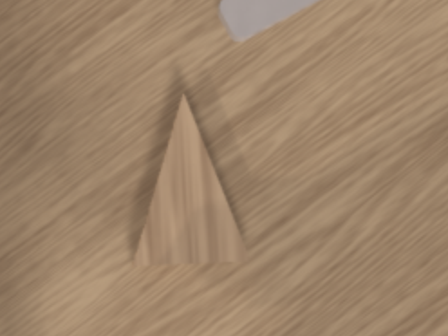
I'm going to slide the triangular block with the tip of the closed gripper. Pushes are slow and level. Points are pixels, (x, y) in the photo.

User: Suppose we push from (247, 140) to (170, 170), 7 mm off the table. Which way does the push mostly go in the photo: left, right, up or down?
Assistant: left

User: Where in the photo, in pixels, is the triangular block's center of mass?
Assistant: (188, 206)

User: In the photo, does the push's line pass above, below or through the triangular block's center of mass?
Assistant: Above it

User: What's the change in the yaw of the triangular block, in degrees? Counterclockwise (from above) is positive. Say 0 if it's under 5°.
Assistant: 32
